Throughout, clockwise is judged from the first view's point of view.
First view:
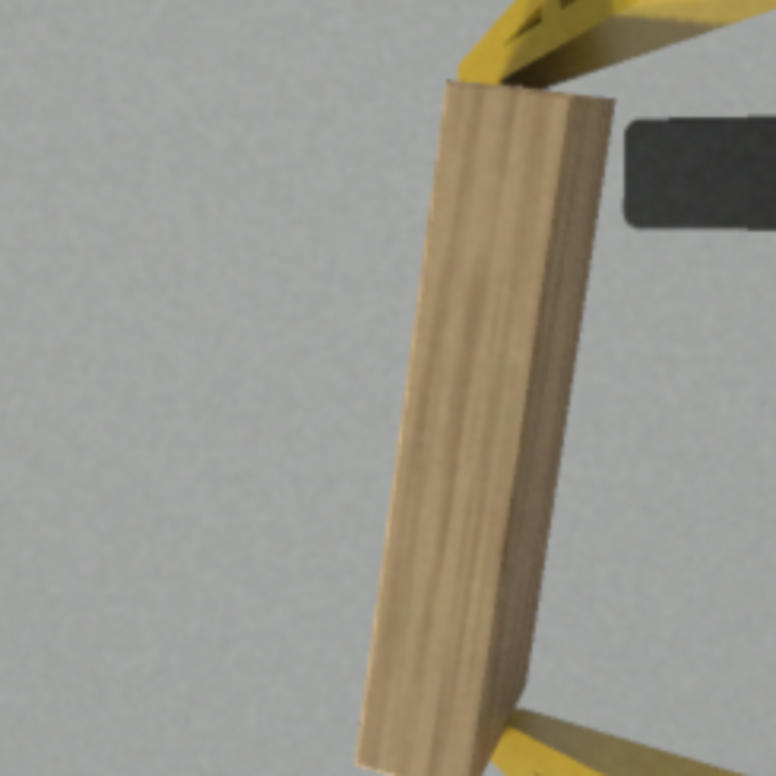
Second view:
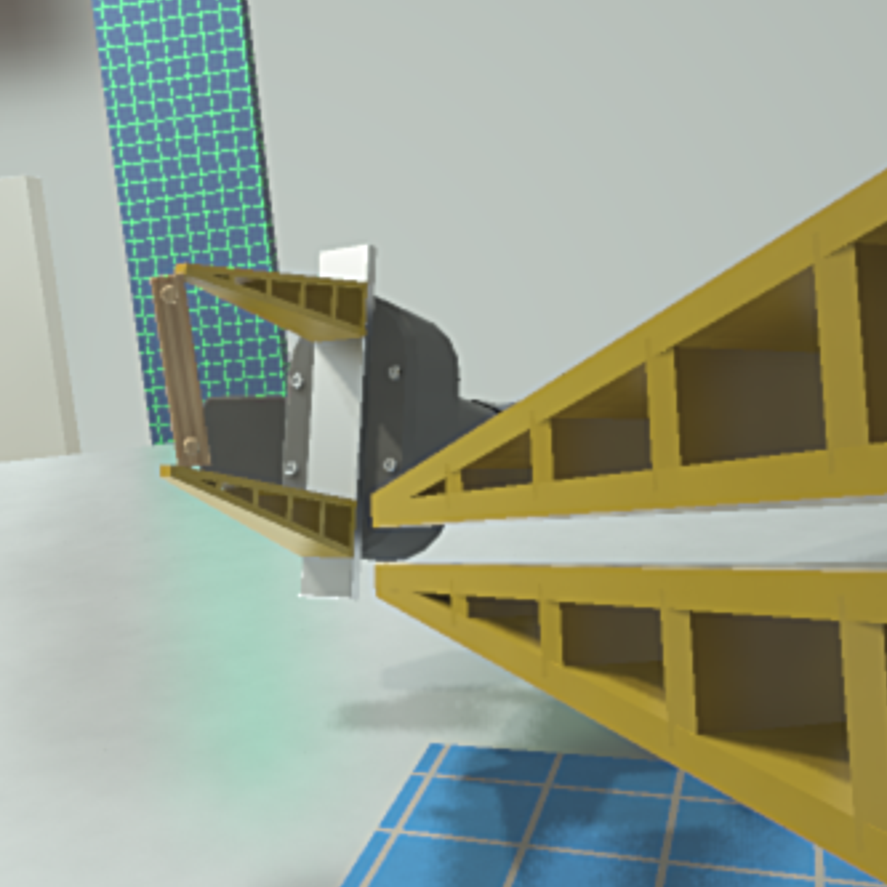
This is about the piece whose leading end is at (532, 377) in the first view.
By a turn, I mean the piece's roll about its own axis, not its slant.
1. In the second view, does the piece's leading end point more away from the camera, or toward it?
Toward

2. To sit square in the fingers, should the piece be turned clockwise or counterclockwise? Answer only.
Counterclockwise

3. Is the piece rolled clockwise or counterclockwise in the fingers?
Clockwise
